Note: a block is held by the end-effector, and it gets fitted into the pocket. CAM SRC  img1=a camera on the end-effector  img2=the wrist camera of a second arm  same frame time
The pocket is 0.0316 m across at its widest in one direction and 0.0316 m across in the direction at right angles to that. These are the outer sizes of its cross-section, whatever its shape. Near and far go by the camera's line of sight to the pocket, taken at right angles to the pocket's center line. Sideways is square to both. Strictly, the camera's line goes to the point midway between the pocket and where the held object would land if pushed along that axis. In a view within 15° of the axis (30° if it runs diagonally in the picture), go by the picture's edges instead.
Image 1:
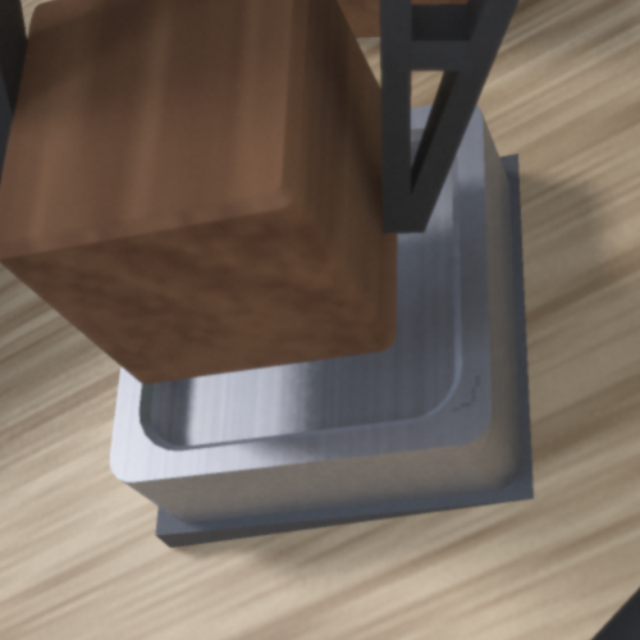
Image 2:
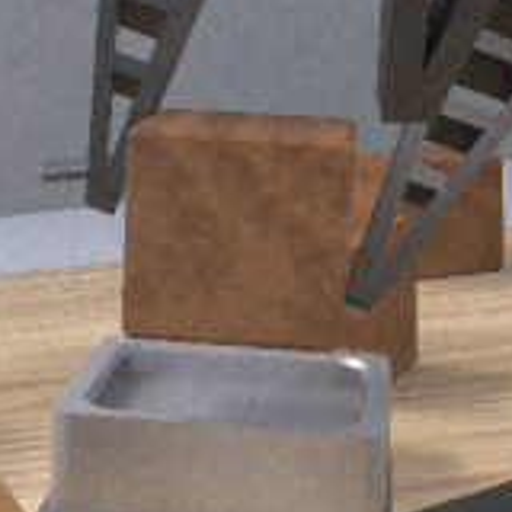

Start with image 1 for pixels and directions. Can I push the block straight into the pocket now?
Yes. It's lined up and straight, so slide it straight in.
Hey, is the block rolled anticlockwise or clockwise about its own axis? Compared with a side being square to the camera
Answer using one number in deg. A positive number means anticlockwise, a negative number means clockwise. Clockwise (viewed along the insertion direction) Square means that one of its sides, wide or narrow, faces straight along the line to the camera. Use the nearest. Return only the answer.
-34
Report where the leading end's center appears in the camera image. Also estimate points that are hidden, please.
(271, 252)
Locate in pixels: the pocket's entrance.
(298, 284)
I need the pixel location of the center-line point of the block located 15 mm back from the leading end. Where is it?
(201, 160)
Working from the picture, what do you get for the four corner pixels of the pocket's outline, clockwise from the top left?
(171, 181), (449, 128), (453, 409), (142, 447)
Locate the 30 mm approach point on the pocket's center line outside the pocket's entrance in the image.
(157, 99)
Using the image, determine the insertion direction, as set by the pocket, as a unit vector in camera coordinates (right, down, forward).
[0.31, 0.42, 0.85]
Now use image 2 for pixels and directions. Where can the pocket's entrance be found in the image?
(233, 380)
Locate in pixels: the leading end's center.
(238, 323)
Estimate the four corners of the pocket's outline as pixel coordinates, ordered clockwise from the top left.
(128, 341), (362, 358), (359, 426), (84, 405)
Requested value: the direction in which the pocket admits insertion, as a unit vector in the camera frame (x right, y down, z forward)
[-0.05, 0.97, 0.22]
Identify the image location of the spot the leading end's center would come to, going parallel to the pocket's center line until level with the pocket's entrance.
(235, 381)
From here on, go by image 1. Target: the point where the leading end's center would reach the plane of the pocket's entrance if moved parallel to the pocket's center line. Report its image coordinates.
(301, 290)
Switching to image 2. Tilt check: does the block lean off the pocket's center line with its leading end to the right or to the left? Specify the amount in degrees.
0 deg
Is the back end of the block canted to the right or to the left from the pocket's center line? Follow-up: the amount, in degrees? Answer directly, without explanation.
0 deg
